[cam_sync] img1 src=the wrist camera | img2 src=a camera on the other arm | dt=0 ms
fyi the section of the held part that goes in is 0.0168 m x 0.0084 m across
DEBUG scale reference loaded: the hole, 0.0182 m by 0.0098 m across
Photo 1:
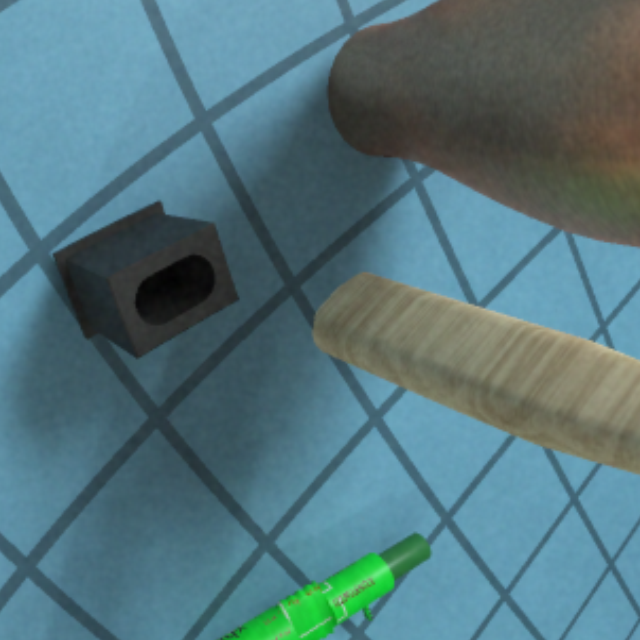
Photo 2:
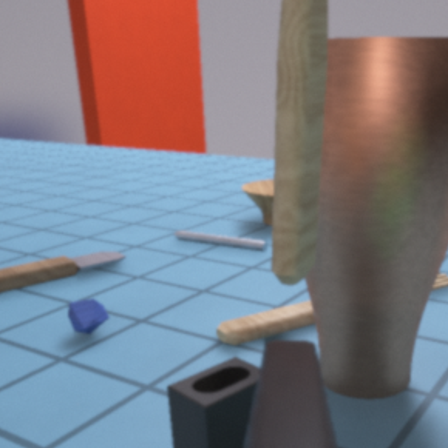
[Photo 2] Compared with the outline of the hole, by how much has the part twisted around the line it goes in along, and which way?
Anticlockwise, 19°.
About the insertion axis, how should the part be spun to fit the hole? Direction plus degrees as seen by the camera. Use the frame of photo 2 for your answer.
CW 19°
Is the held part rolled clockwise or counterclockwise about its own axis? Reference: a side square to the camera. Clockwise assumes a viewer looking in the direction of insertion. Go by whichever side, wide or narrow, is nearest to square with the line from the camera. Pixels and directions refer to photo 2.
clockwise
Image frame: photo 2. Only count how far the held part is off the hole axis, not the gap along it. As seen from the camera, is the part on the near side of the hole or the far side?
far
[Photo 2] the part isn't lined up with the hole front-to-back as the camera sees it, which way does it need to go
forward, toward the camera
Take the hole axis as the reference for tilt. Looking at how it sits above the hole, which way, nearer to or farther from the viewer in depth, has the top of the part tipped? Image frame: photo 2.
Toward the viewer
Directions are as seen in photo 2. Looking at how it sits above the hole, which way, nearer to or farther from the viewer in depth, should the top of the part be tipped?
Away from the viewer
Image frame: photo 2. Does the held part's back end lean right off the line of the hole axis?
yes
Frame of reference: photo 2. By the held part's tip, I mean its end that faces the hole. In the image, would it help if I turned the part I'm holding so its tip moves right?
Yes
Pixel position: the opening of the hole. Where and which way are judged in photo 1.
[175, 289]
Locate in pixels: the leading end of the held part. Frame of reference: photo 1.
[335, 307]
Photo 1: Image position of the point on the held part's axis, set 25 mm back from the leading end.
[421, 340]
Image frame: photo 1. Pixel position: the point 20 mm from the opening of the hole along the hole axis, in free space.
[215, 304]
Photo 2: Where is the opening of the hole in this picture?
[221, 379]
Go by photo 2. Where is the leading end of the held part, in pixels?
[293, 278]
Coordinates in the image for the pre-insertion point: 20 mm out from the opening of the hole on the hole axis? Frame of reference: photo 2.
[217, 312]
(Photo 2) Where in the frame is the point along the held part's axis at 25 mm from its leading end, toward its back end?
[297, 187]
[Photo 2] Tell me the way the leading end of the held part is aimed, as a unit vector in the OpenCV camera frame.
[-0.04, 0.90, 0.43]
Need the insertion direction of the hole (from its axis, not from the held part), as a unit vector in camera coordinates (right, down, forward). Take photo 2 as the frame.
[0.01, 0.92, 0.39]
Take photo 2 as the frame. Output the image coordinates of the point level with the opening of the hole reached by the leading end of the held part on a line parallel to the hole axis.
[293, 366]
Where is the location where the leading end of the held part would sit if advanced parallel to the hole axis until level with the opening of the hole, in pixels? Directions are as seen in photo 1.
[268, 288]
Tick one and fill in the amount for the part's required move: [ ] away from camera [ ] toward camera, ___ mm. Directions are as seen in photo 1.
Toward camera, 20.6 mm
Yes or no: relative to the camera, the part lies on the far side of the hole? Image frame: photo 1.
Yes
